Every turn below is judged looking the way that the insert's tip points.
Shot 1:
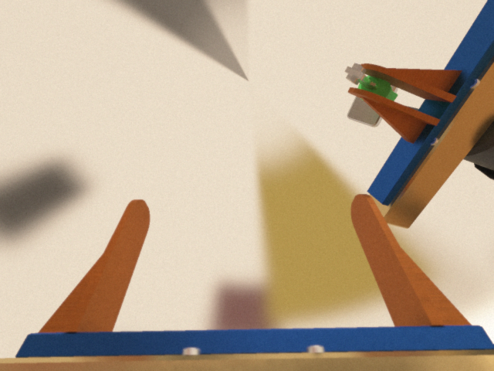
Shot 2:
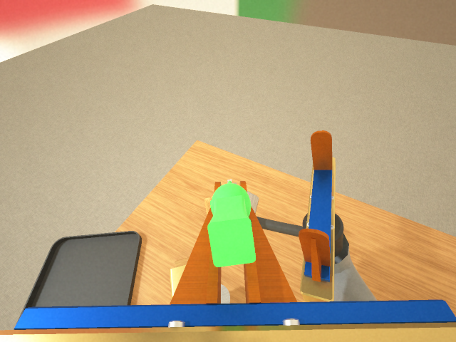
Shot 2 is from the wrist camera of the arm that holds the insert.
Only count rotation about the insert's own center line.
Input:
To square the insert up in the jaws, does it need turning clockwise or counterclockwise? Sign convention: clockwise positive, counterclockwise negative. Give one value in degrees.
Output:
7
